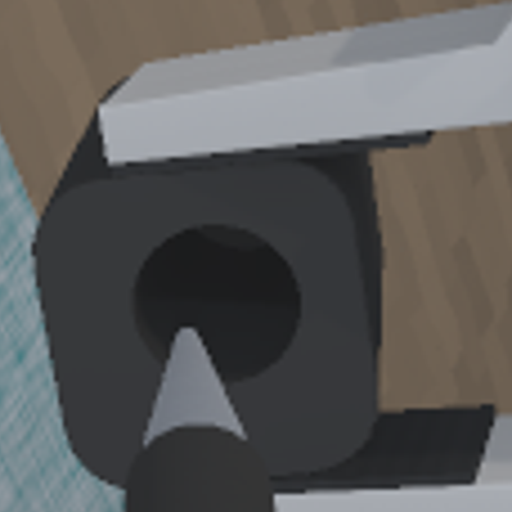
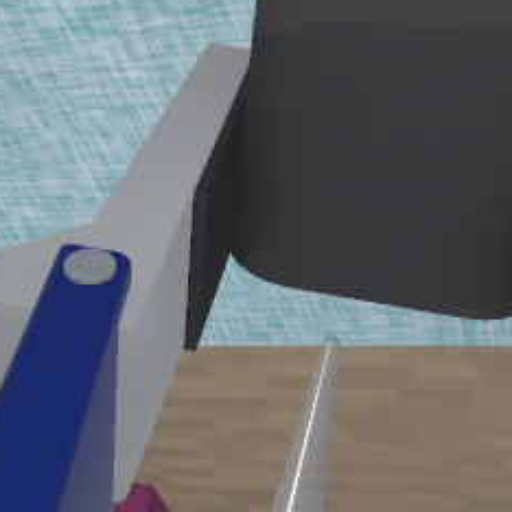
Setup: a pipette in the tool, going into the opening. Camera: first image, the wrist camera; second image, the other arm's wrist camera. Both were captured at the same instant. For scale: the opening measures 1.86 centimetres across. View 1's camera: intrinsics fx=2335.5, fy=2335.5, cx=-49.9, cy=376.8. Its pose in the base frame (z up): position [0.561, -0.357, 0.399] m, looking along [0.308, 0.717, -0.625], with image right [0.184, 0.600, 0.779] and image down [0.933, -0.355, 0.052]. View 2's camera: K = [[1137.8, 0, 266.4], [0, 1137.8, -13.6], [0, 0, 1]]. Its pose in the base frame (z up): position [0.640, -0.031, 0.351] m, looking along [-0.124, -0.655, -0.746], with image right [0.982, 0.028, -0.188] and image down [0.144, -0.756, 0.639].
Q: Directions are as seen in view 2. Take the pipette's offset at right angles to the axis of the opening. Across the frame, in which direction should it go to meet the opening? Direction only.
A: right
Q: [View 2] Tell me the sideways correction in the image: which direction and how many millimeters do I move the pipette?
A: Right, 2.0 mm
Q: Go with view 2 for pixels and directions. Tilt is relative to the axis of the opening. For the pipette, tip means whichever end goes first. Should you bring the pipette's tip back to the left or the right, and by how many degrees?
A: The left, 4°
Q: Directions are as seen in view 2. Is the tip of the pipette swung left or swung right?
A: It's swung right.
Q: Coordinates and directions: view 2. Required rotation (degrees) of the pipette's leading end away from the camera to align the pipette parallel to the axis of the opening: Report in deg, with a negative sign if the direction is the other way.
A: -6
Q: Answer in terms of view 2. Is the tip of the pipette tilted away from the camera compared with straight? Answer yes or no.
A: yes
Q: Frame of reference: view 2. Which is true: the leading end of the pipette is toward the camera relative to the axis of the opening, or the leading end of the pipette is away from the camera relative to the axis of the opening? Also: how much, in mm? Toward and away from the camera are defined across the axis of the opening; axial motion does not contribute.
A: 1.6 mm away
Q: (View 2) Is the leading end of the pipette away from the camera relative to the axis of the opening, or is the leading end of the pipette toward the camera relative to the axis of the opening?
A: Away
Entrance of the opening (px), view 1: (216, 305)
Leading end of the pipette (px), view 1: (187, 337)
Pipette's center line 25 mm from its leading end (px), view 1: (191, 403)
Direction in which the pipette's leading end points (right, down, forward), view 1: [0.08, -0.27, 0.96]
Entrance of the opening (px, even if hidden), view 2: (362, 238)
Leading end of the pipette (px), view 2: (333, 339)
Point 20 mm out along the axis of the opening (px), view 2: (343, 375)
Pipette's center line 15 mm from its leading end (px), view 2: (311, 442)
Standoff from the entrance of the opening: 15.9 mm
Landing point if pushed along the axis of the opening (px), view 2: (347, 230)
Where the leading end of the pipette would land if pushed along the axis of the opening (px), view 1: (199, 289)
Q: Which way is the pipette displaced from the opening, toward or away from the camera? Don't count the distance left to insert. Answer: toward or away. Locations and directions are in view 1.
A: toward
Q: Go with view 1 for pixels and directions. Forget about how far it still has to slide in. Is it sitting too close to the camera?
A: Yes
